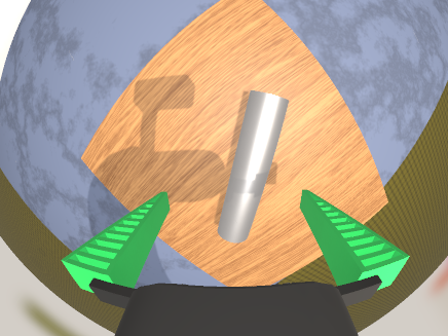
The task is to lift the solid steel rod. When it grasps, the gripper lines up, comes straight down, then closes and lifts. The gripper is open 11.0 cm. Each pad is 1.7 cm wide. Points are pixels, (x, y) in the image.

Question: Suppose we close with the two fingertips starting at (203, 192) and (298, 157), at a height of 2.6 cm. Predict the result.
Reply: It slips out of the fingers as they lift.
